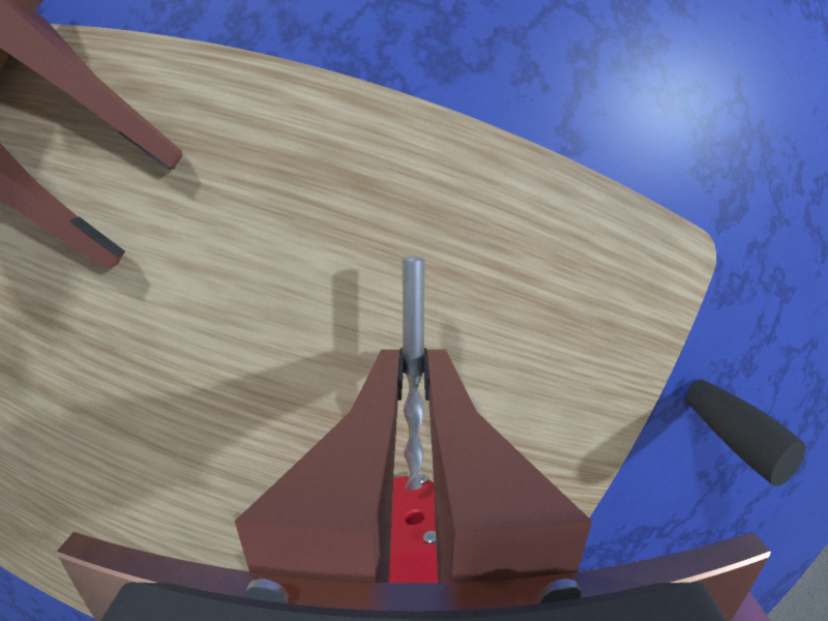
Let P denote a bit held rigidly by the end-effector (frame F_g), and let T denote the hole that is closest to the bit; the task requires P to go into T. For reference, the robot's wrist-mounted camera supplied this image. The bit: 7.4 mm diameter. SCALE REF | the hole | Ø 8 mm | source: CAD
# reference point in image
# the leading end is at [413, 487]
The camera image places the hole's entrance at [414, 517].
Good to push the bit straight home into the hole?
Not yet. Swing the bit's rear end 9.3° to the left, pivoting on its leading end. Move the bit 2.2 mm to the left and 4.3 mm toward the viewer. Then guide it straight in.
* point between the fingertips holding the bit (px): [413, 358]
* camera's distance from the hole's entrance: 18.5 cm
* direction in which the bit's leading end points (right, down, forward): [0.00, 0.97, 0.25]
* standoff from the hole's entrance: 12.2 mm
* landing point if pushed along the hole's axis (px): [418, 509]
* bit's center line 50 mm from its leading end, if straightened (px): [390, 375]
